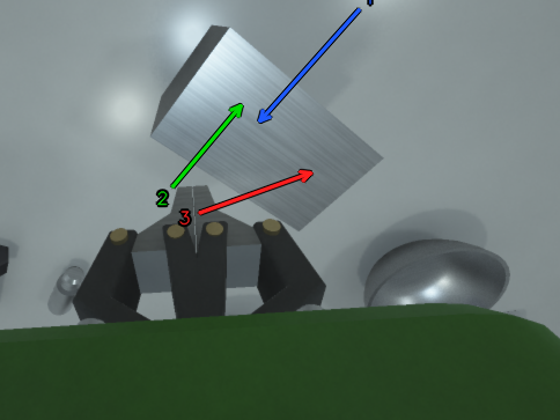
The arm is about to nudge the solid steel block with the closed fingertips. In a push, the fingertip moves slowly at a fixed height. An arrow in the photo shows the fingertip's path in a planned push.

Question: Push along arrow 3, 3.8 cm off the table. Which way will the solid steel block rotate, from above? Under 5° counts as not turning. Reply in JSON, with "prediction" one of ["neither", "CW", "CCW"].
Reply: {"prediction": "CCW"}

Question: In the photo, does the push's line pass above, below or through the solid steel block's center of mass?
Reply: Below it

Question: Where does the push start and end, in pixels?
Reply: From (200, 212) to (310, 173)
